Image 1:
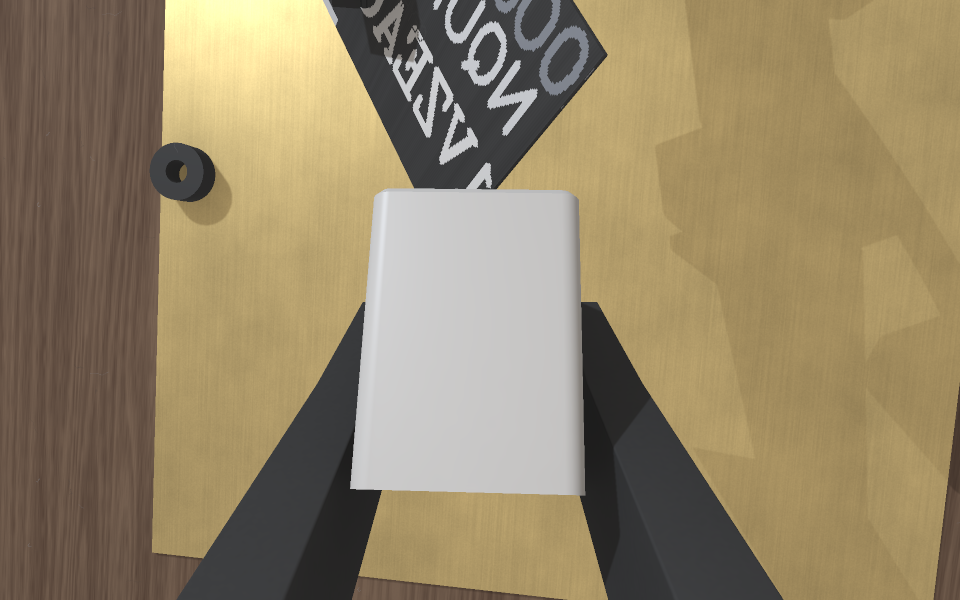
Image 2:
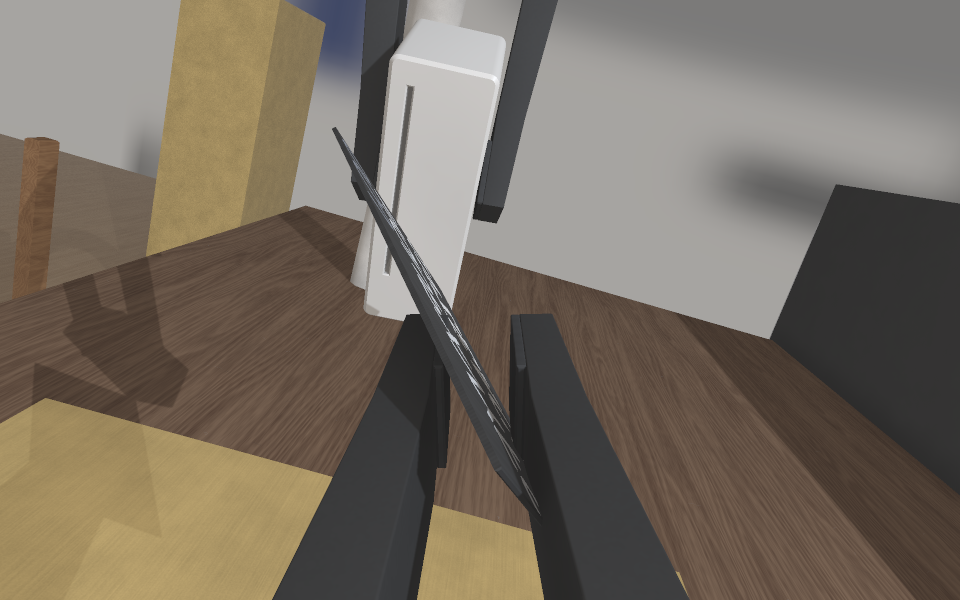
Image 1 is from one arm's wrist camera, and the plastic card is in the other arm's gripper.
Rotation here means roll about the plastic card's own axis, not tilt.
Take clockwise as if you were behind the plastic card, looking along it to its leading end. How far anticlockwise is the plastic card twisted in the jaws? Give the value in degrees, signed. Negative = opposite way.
22
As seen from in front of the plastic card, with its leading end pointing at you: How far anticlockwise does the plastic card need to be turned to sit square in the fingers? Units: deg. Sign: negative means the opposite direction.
22
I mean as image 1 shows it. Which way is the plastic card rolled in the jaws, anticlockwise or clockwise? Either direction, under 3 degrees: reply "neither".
Clockwise
